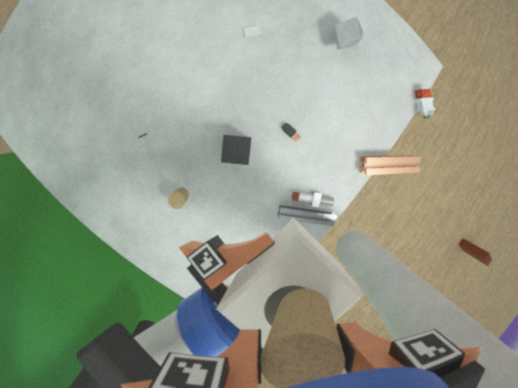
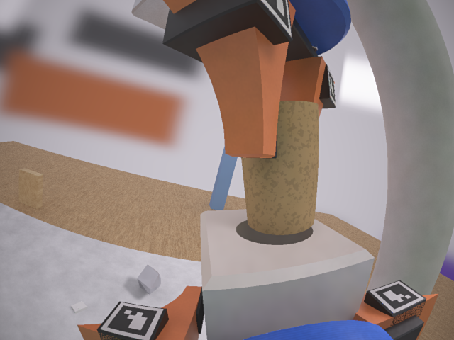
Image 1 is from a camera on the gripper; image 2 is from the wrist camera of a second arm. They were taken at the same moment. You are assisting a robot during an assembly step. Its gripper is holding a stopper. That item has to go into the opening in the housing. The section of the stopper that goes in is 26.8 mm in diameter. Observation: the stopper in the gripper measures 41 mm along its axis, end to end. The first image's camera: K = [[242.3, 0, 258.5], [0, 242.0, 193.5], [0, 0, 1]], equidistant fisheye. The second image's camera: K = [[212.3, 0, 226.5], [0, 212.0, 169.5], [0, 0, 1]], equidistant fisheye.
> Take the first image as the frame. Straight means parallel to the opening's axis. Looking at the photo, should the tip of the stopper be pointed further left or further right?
It should be pointed further left.
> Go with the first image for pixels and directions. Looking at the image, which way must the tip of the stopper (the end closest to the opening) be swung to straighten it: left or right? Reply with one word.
left
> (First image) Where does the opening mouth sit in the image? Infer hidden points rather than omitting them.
(292, 310)
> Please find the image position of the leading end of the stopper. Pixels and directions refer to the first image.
(304, 311)
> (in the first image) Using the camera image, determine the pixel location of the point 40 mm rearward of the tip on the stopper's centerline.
(301, 364)
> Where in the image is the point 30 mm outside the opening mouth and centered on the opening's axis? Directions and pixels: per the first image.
(294, 346)
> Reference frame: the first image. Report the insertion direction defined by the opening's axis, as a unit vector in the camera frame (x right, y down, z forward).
[0.09, -0.01, 1.00]
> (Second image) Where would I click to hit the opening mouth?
(274, 228)
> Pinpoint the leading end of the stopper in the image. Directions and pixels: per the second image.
(280, 219)
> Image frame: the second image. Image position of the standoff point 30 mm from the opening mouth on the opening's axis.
(276, 142)
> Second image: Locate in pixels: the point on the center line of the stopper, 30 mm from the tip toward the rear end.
(279, 138)
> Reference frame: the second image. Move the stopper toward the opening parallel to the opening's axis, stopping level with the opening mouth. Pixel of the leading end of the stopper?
(280, 223)
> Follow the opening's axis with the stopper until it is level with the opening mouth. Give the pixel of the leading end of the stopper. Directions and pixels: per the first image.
(303, 310)
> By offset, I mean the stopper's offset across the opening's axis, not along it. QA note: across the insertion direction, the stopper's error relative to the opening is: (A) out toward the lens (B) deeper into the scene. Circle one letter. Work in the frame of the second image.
B
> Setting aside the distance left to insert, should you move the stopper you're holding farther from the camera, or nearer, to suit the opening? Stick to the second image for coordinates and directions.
Nearer
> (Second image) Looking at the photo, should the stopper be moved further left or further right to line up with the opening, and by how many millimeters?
Further left, 2.1 mm
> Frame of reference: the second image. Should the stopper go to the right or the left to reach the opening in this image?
The left
